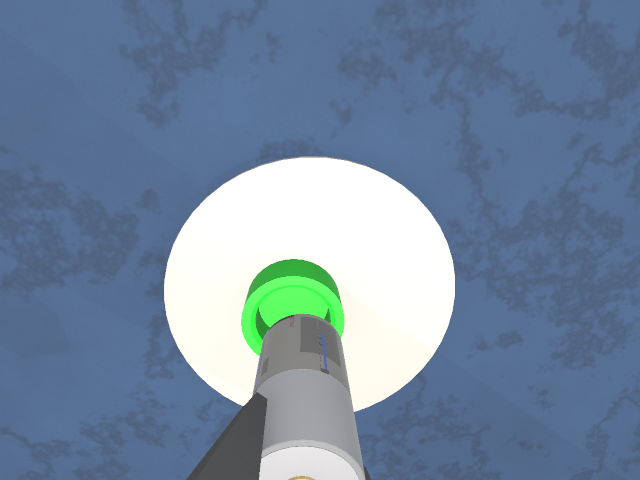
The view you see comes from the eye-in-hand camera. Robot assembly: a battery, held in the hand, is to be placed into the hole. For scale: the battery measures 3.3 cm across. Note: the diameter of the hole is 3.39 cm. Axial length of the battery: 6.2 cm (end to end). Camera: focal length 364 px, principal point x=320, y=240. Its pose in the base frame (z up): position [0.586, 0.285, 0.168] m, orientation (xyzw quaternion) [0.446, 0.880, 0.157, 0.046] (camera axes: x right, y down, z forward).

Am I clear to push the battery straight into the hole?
No. Move the battery 3.8 mm left and 3.1 mm toward the camera. Then guide it straight in.
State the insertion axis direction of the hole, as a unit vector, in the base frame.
[0.00, 0.00, -1.00]
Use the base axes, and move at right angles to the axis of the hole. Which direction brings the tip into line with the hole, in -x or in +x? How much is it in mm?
0.3 mm -x
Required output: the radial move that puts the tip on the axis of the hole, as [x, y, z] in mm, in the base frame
[-0.3, -4.8, 0.0]
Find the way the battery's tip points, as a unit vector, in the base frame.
[0.00, 0.02, -1.00]
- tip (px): x=302, y=348
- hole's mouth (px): x=293, y=323
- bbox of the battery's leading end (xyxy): [261, 313, 341, 382]
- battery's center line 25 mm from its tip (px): x=301, y=391
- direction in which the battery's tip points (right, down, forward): [-0.04, -0.31, 0.95]
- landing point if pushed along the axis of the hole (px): x=301, y=329
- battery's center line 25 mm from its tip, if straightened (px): x=303, y=392
